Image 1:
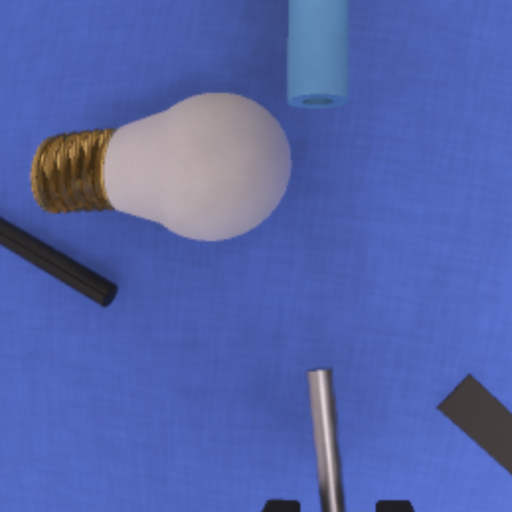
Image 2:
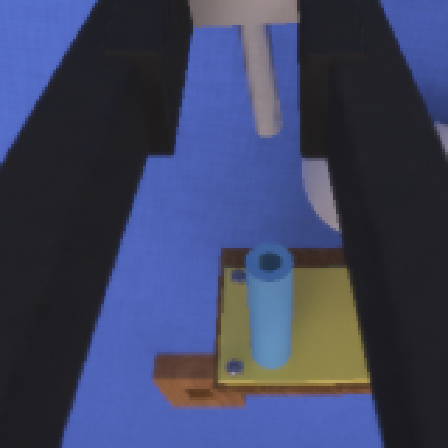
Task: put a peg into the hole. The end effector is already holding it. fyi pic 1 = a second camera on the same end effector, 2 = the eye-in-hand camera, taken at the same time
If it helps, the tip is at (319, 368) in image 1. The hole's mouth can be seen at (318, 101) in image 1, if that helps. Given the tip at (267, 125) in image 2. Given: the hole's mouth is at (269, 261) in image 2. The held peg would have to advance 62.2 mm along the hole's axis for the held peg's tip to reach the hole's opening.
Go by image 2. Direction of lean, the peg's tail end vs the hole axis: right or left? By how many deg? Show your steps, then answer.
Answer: Tip at (267, 125)
30 mm back along its center line: (253, 32)
If it were straight, that would be at (265, 20)
The difference has a component of 12.4 px left
At about 5.11 px/mm, that's 12.4 / 5.11 = 2.4 mm
Its tail end leans asin(2.4 / 30) = 5° that way, so its tip points right
Answer: left, 5 degrees

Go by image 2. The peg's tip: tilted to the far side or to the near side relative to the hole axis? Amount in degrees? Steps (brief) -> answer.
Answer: Tip at (267, 125)
30 mm back along its center line: (253, 32)
If it were straight, that would be at (265, 20)
The difference has a component of 10.7 px to the near side
At about 3.18 px/mm, that's 10.7 / 3.18 = 3.4 mm
Its tail end leans asin(3.4 / 30) = 7° that way, so its tip points to the far side
Answer: far side, 7 degrees
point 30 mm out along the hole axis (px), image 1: (318, 228)
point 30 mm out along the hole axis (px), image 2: (268, 199)
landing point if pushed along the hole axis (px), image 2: (270, 272)
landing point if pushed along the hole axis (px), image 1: (315, 97)

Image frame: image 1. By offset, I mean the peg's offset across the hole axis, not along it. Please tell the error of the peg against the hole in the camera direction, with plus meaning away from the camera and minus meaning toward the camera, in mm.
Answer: -3.7 mm
